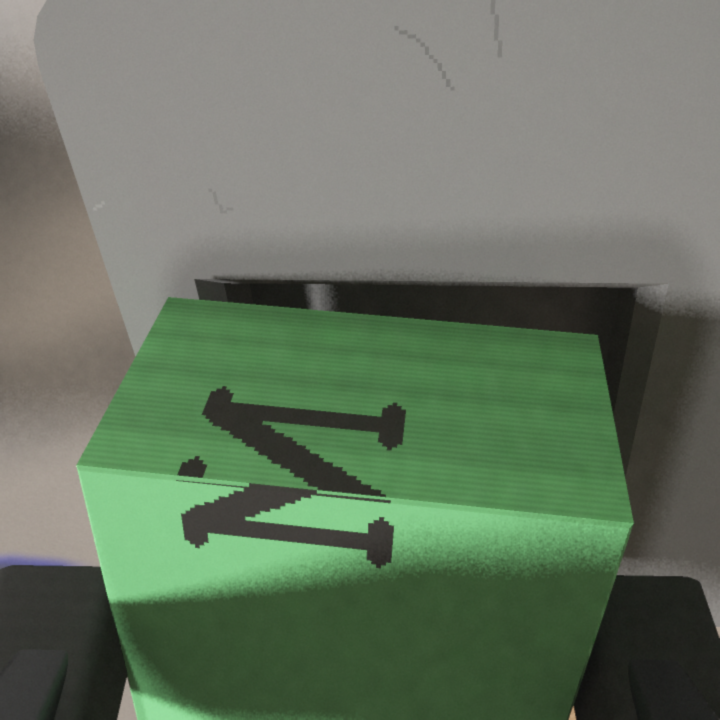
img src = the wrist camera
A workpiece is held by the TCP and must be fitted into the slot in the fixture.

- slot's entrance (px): [426, 440]
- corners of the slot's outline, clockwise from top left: [219, 296], [641, 301], [590, 554], [274, 538]
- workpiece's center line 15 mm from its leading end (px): [353, 589]
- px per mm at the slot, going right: 9.5
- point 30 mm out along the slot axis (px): [408, 719]
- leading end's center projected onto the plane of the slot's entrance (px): [376, 428]
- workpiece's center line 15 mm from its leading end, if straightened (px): [354, 600]
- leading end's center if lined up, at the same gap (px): [424, 481]
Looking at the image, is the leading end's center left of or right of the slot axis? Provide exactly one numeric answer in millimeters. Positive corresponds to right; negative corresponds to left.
-5.4
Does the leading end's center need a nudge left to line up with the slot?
no
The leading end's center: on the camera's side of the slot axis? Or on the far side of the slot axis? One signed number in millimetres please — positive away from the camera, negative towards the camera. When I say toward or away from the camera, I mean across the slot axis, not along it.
-1.1
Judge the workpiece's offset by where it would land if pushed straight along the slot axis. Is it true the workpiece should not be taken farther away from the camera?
No
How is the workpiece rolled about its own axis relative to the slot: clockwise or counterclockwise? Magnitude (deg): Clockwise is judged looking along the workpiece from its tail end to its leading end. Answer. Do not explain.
5° clockwise
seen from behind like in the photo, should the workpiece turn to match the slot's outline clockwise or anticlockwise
anticlockwise
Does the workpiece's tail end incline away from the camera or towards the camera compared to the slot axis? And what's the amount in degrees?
6° towards
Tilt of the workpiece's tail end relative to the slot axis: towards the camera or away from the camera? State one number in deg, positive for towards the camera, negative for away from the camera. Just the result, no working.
6
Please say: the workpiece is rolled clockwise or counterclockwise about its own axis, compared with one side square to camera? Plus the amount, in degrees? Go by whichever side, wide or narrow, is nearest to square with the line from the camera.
4° counterclockwise
